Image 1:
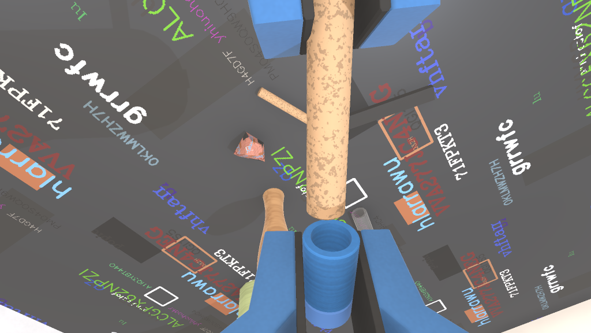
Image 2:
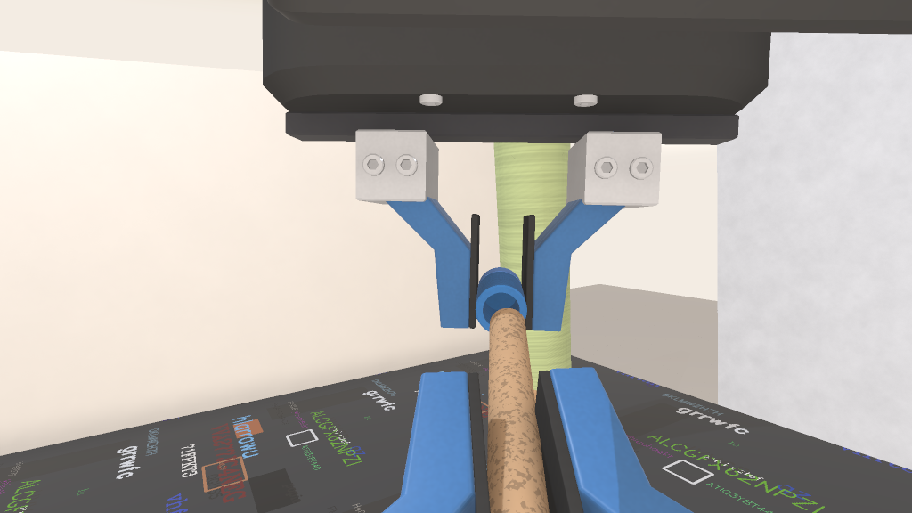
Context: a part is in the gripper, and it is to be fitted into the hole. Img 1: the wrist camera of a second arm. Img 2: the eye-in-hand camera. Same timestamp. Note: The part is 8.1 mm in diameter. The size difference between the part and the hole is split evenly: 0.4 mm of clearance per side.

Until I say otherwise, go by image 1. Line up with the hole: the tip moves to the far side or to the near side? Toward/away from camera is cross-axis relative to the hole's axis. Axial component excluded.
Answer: Near side
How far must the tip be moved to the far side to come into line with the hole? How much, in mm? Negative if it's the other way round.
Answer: -1.1
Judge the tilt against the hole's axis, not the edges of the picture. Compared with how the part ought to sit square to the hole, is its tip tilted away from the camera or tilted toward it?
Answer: Toward it
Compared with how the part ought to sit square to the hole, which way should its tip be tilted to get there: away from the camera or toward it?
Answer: Away from the camera
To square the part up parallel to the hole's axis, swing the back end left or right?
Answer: Right
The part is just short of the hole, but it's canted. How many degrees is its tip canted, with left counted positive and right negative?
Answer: -1.6°
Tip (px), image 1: (325, 211)
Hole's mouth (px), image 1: (331, 236)
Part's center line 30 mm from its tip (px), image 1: (329, 62)
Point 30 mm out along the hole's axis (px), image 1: (340, 103)
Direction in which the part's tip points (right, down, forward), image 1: [0.01, 0.94, 0.34]
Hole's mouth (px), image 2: (501, 310)
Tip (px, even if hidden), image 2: (507, 323)
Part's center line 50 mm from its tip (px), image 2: (516, 493)
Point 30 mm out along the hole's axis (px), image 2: (504, 355)
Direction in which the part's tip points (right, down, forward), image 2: [0.07, -0.34, 0.94]
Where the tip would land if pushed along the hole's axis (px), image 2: (506, 315)
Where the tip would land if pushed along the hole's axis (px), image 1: (324, 232)
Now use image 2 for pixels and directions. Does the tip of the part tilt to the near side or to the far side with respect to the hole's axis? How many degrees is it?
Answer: Near side, 10.4 deg
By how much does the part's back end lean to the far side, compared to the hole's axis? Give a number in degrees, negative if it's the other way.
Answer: 10.4
